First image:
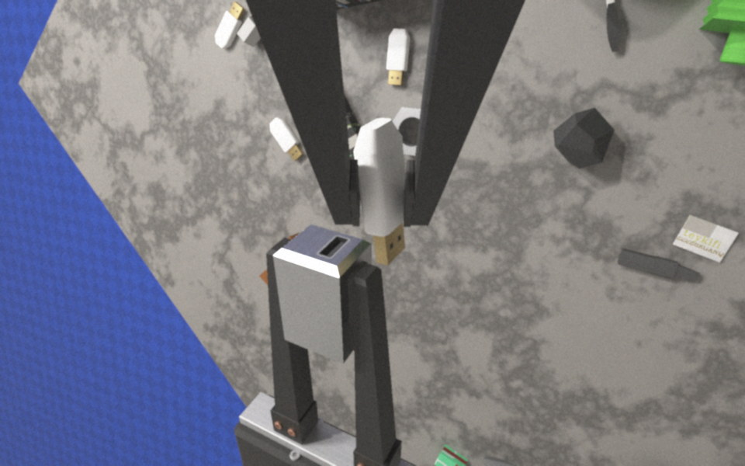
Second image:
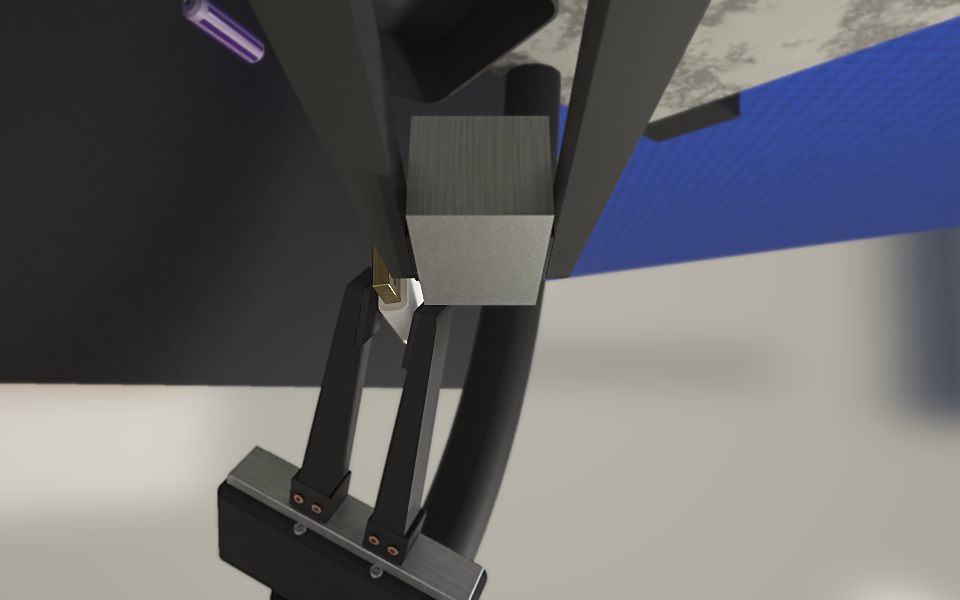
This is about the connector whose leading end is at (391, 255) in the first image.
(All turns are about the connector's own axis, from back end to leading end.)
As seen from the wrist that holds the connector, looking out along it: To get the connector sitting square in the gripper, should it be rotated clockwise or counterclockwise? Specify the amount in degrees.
31° counterclockwise
